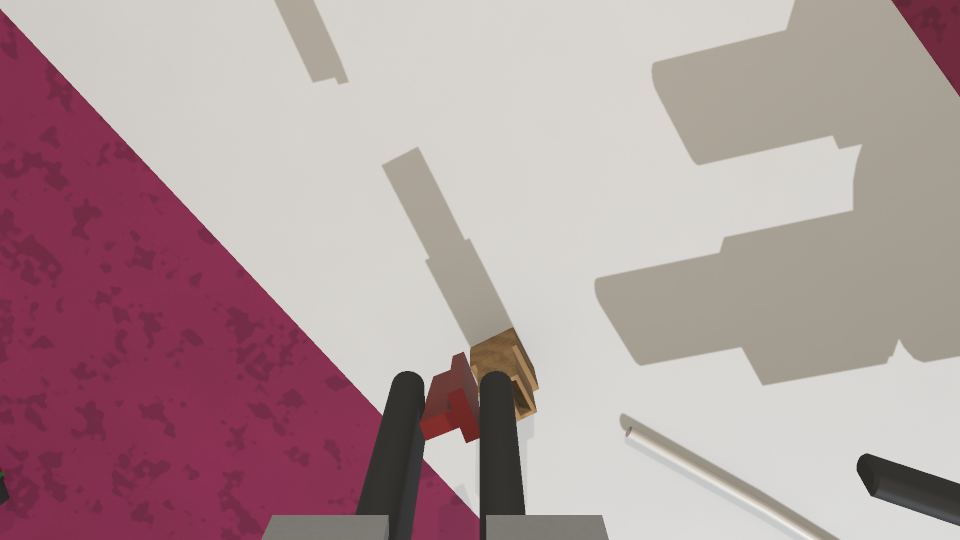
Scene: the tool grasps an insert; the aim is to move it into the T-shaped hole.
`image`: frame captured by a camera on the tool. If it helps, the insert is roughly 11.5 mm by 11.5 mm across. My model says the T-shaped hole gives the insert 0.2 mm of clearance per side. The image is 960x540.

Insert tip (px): [453, 375]
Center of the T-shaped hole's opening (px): [507, 402]
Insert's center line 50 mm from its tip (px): [449, 406]
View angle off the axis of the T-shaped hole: 22°
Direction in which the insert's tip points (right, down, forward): [-0.02, 0.00, 1.00]
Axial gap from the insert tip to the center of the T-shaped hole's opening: 13.1 mm
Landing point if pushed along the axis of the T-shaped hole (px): [454, 362]
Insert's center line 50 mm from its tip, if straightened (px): [446, 446]

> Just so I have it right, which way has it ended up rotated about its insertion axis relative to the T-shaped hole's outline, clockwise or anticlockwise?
Clockwise

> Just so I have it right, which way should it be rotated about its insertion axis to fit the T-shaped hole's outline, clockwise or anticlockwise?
Anticlockwise

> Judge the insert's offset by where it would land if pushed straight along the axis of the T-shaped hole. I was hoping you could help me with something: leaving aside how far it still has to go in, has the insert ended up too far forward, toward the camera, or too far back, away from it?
forward

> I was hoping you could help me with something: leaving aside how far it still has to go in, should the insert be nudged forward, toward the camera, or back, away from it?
back

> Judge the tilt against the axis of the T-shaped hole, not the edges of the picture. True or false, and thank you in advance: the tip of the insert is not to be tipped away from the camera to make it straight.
True

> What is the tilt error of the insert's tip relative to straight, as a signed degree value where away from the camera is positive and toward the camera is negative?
+11°

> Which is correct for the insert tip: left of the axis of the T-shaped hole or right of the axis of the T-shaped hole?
Left
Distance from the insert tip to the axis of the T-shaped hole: 22.2 mm
